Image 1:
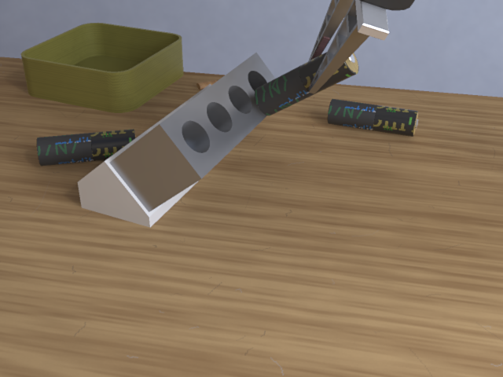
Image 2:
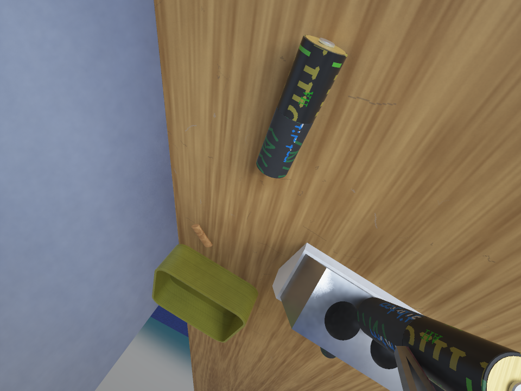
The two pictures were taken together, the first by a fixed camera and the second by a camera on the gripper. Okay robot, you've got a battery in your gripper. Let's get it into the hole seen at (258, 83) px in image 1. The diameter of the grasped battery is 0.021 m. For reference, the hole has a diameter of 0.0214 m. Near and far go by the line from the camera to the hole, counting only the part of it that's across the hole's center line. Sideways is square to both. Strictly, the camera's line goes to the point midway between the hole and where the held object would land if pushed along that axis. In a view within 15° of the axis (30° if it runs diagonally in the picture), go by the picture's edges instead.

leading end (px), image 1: (263, 101)
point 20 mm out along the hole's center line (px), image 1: (279, 69)
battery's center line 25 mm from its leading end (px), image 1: (292, 87)
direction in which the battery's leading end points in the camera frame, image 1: [-0.77, 0.31, 0.56]
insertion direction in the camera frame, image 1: [-0.69, 0.40, 0.61]
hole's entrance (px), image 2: (343, 320)
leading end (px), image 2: (374, 317)
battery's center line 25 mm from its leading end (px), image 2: (405, 333)
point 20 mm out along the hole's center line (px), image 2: (359, 339)
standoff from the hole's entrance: 2.6 mm
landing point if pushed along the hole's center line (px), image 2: (372, 315)
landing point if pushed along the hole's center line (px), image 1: (261, 103)
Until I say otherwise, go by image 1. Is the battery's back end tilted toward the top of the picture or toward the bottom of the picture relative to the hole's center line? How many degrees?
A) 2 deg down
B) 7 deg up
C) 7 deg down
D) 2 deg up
C
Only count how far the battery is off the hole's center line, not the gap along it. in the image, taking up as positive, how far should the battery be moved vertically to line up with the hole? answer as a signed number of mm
+12.1 mm
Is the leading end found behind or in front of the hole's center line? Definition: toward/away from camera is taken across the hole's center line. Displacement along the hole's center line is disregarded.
in front
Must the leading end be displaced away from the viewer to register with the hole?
yes
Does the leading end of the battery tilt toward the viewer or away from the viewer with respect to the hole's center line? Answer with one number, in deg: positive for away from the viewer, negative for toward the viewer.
-2
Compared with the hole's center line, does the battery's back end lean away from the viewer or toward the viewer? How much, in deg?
2 deg away
